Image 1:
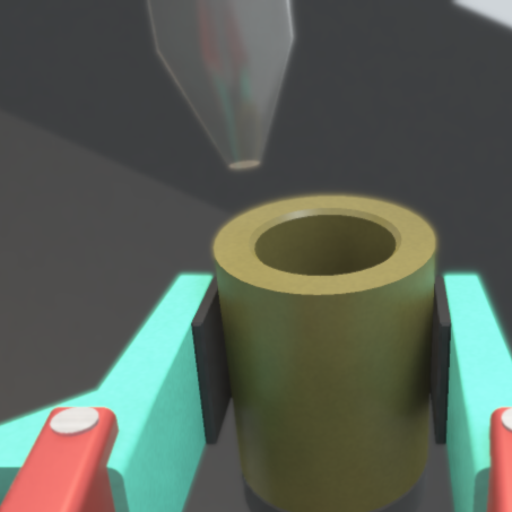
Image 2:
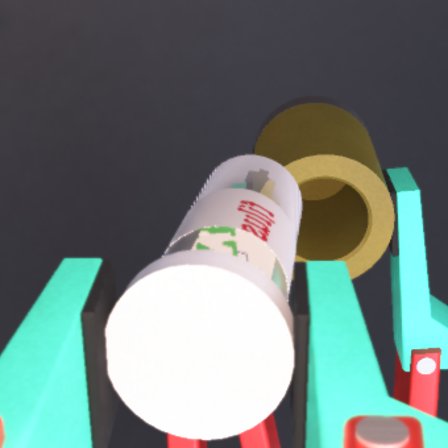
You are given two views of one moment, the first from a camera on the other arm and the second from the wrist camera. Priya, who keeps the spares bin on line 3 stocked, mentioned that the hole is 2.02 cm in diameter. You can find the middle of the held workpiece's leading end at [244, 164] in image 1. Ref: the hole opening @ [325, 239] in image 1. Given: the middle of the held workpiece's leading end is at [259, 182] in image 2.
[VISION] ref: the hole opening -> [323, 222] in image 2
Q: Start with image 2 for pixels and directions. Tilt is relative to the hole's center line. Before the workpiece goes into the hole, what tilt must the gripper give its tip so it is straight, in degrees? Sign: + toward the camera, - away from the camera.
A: +7°
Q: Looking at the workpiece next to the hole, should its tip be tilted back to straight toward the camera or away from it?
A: Its tip should be tilted back toward the camera.
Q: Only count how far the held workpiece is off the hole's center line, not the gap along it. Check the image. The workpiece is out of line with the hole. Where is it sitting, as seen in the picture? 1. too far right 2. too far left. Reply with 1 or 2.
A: 2
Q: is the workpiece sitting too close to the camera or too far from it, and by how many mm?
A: too close to the camera, 13.2 mm
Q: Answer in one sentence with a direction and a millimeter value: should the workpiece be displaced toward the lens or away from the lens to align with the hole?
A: It should be displaced 13.2 mm away from the lens.
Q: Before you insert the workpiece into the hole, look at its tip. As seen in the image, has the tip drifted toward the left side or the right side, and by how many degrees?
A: The right side, 5 degrees
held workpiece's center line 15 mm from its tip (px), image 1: [228, 62]
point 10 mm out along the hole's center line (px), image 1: [322, 172]
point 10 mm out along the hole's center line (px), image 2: [326, 241]
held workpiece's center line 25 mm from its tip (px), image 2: [247, 216]
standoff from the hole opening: 6.2 mm
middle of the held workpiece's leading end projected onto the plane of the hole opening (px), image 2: [259, 171]
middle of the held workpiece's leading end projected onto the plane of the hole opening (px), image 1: [248, 201]
